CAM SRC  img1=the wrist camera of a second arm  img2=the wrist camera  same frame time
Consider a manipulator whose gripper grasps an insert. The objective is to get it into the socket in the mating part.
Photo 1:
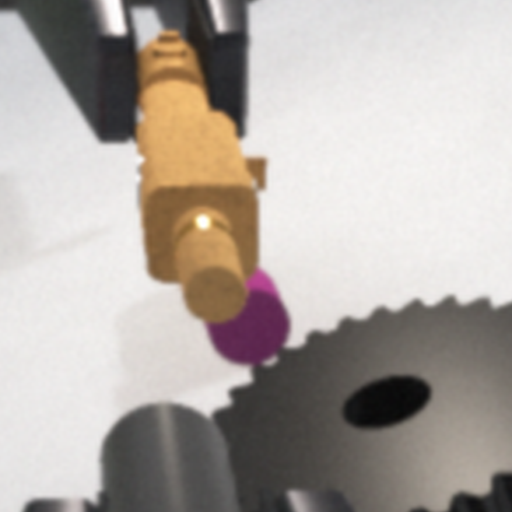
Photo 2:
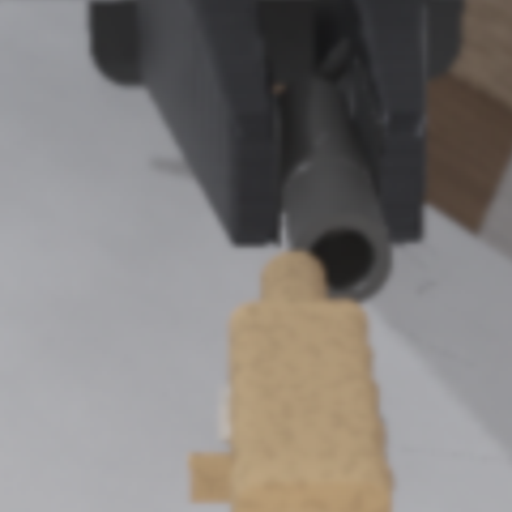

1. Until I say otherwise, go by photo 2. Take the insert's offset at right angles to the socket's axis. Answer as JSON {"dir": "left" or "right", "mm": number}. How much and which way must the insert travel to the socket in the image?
{"dir": "right", "mm": 5.3}
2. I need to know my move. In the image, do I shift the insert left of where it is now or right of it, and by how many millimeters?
Right of it, 5.3 mm
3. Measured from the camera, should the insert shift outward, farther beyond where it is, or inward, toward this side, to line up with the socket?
Outward
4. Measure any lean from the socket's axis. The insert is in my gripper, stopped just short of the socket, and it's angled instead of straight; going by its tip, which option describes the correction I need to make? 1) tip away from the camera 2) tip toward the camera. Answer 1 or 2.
1
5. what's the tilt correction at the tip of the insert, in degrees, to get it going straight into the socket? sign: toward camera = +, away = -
-3°
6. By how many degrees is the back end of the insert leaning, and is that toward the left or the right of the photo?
2°, toward the left.
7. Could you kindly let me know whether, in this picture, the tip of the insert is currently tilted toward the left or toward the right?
The tip is tilted toward the right.
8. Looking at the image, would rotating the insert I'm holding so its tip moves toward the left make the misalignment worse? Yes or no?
No
